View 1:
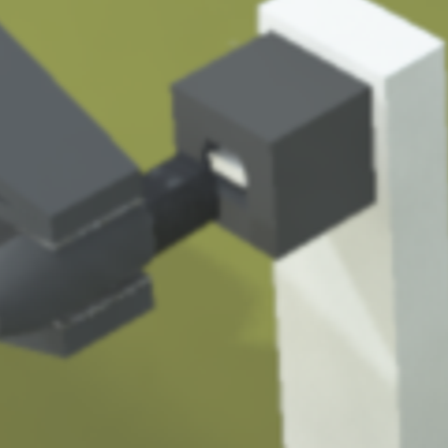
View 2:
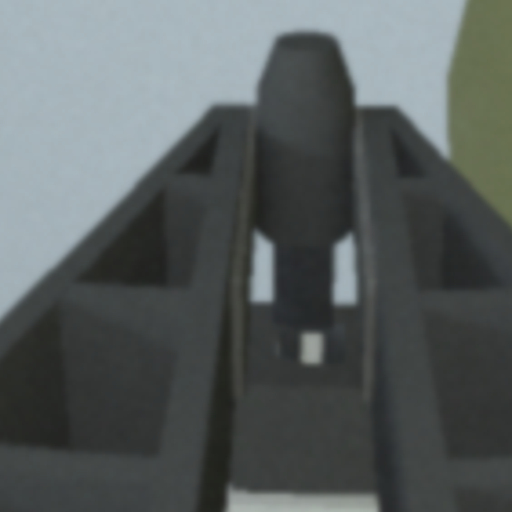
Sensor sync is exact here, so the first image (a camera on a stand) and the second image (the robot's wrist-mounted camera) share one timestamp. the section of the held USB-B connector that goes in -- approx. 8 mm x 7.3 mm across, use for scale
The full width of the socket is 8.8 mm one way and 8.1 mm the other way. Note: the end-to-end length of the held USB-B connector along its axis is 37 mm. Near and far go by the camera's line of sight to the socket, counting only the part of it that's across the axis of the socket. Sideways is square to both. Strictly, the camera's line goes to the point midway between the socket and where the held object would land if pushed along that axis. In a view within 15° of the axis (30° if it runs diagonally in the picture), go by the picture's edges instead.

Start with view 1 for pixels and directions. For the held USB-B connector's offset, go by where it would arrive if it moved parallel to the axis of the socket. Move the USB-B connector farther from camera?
Yes
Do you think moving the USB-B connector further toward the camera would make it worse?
Yes
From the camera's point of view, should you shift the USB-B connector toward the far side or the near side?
The far side
